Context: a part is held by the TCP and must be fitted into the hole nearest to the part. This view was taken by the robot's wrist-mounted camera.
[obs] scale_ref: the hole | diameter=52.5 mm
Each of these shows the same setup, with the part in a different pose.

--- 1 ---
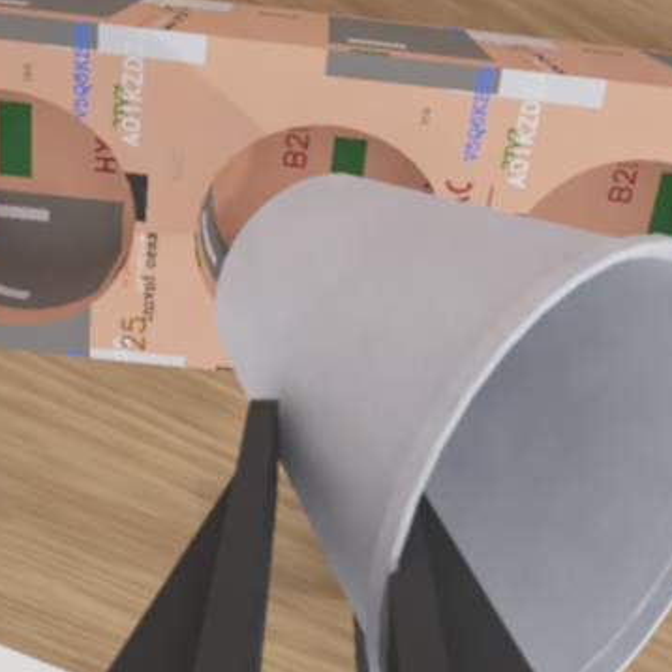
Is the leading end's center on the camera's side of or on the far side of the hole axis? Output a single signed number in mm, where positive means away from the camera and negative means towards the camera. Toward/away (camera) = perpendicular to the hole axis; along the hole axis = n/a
-5.0
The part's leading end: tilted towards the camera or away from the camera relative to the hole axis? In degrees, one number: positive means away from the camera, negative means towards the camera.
3

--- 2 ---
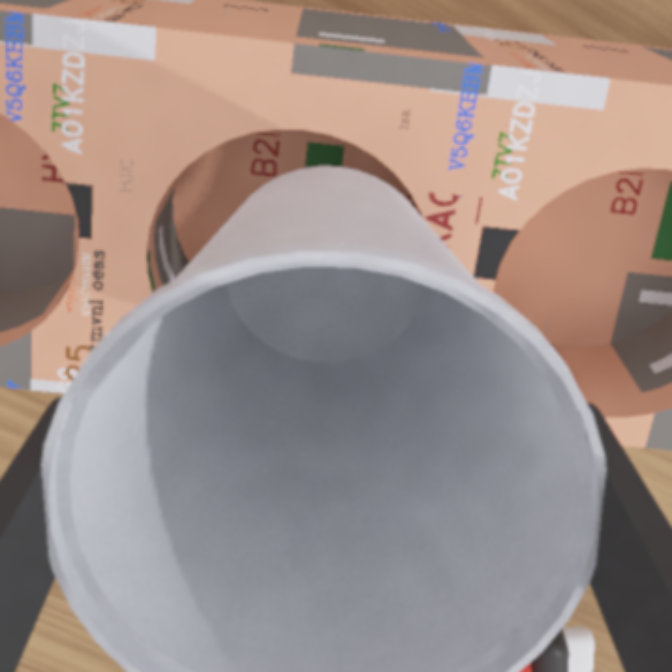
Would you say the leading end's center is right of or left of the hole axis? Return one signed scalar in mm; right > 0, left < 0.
7.0
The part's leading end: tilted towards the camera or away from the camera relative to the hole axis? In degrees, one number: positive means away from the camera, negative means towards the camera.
3

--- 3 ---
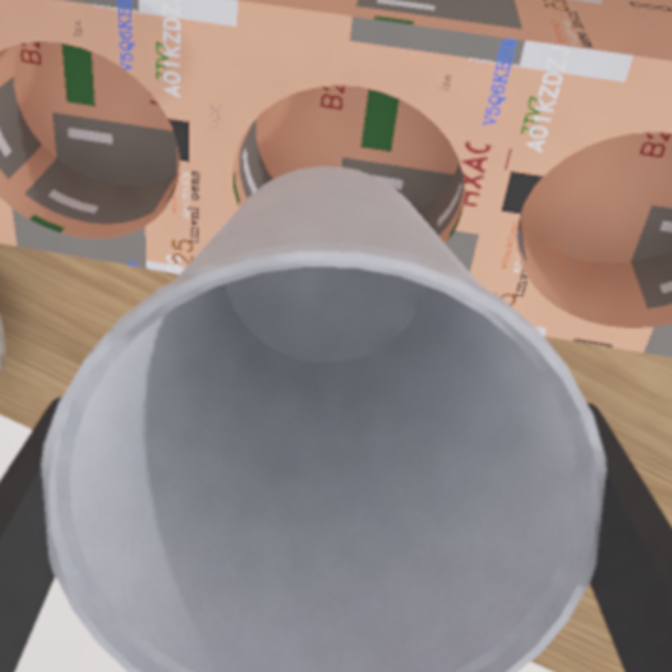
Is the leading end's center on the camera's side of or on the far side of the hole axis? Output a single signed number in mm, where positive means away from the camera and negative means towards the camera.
-4.1
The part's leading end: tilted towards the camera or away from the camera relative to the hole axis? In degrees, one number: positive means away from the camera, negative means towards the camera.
16
